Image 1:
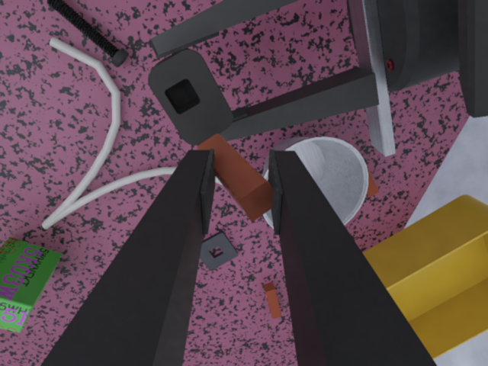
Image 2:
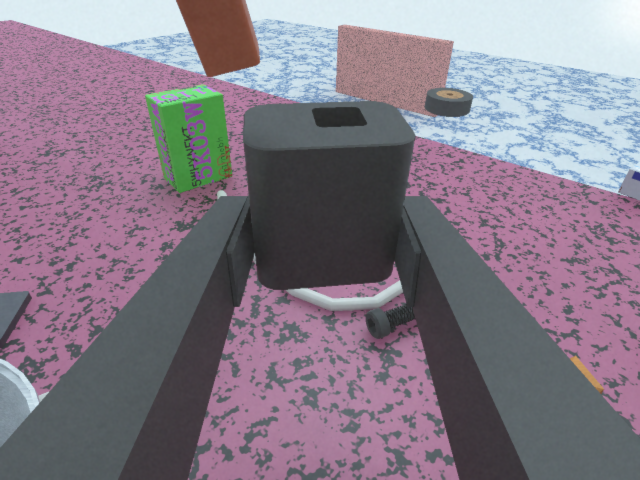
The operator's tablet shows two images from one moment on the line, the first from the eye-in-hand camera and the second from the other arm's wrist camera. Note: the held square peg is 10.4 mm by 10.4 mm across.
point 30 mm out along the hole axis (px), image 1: (185, 111)
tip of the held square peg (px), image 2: (233, 59)
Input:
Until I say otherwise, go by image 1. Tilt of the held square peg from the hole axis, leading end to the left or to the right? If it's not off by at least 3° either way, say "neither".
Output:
left
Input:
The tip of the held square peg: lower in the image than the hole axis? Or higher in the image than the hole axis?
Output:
lower
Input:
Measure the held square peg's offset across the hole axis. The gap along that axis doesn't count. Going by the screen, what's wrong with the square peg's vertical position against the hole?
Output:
It's low
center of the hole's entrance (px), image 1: (182, 96)
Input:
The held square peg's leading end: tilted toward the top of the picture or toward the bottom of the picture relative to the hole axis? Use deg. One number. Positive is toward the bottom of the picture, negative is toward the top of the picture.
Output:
-7
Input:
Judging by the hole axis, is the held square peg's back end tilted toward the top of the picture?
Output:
no
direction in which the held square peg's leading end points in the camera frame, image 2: [0.18, 0.64, 0.74]
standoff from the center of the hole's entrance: 12.1 mm
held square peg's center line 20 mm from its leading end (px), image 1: (233, 173)
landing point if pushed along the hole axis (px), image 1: (209, 141)
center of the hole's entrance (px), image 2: (338, 116)
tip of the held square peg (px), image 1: (213, 149)
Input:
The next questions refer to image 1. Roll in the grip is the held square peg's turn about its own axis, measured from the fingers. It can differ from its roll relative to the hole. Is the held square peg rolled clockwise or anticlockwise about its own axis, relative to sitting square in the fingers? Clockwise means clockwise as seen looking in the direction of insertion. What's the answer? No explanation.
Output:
anticlockwise
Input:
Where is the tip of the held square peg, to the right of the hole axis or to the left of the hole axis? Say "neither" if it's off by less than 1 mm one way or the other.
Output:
right
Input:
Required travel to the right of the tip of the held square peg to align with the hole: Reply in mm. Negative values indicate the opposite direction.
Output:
-9.9
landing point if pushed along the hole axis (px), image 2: (239, 120)
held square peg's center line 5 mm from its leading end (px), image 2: (224, 32)
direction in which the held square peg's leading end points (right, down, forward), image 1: [-0.43, -0.47, 0.77]
